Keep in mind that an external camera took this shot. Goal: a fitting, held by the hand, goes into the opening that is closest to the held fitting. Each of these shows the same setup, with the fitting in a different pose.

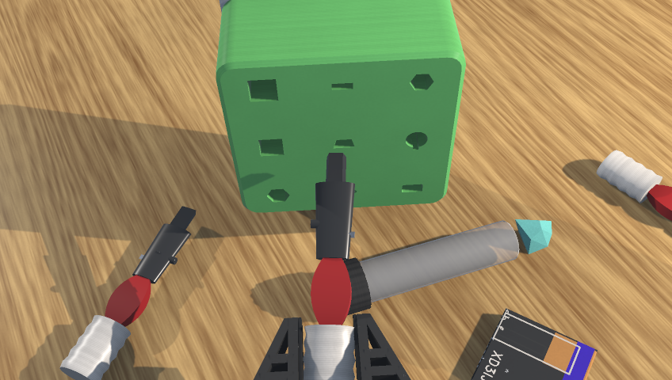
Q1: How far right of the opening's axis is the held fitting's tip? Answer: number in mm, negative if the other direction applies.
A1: -3.2
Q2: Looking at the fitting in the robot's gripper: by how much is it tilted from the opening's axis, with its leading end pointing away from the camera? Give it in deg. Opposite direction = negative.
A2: -19
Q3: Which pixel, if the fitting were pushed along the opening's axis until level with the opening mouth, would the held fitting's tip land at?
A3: (335, 144)

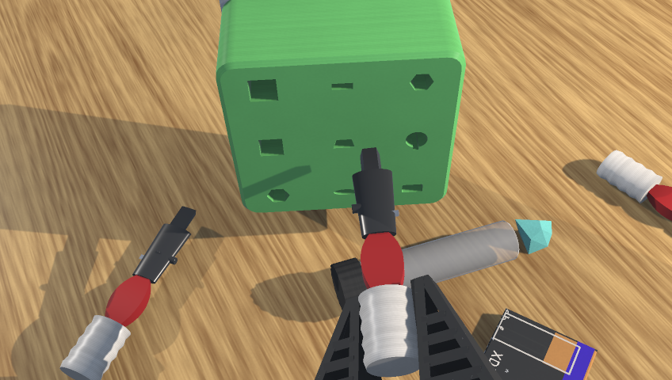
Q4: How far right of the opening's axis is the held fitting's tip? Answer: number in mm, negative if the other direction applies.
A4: 9.4
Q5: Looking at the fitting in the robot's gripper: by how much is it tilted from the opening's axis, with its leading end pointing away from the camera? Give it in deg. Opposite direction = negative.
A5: 2
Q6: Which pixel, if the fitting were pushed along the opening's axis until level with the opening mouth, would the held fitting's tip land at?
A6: (368, 142)

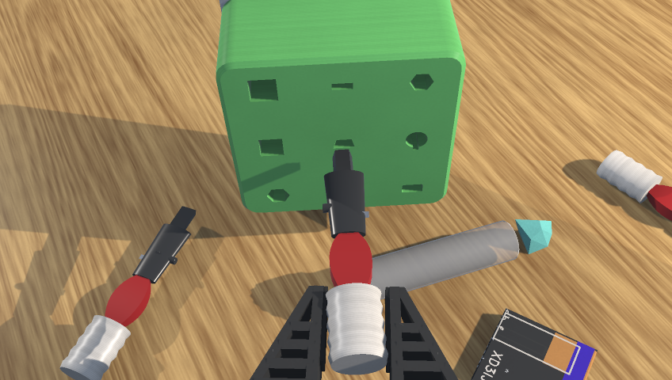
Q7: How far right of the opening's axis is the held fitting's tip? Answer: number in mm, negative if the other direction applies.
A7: -1.0
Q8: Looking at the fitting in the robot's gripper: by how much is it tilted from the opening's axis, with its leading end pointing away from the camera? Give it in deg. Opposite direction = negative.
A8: 3
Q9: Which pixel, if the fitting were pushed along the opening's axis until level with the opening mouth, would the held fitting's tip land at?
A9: (341, 146)

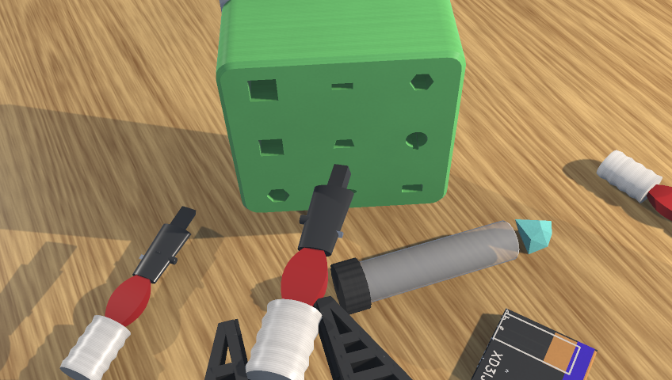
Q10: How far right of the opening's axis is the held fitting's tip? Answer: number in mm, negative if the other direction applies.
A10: -1.6
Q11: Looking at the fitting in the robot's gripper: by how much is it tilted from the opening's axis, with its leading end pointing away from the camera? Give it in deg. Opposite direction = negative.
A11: 5
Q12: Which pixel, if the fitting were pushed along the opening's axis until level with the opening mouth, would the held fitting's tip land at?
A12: (339, 145)
